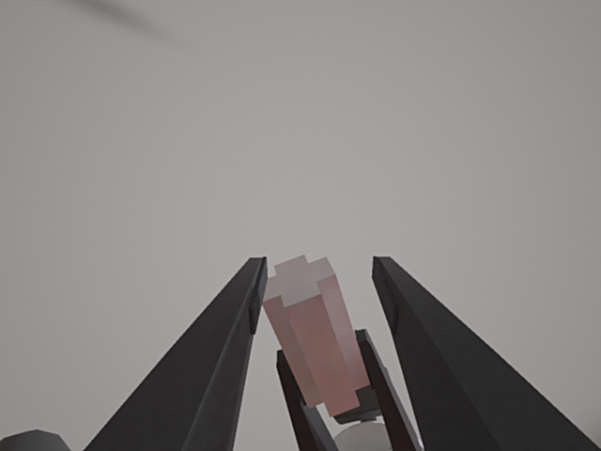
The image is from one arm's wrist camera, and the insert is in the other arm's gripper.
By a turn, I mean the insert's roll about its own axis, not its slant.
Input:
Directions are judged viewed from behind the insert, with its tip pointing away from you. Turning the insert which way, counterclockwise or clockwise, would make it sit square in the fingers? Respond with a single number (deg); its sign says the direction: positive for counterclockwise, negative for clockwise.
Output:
+10

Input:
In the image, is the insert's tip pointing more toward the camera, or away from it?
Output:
Toward

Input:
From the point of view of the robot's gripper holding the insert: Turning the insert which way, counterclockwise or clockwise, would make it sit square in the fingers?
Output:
Counterclockwise
